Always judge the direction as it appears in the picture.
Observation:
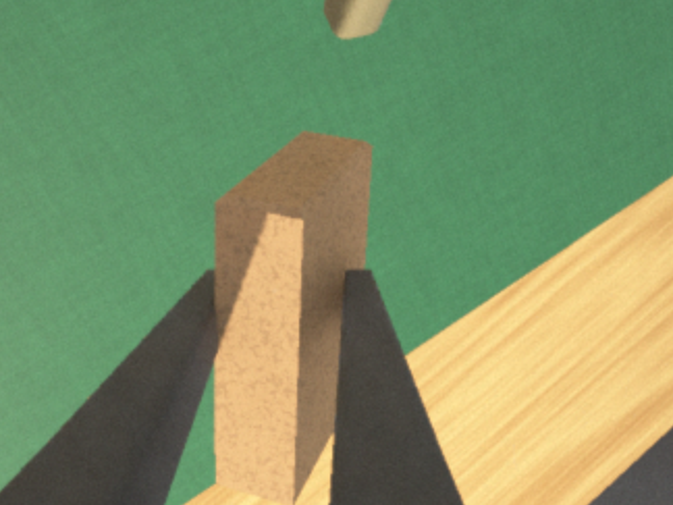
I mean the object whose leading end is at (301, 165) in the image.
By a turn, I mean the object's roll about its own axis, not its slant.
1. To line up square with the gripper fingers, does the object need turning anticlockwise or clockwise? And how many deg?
18° anticlockwise

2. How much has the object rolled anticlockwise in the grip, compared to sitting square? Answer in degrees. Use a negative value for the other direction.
-18
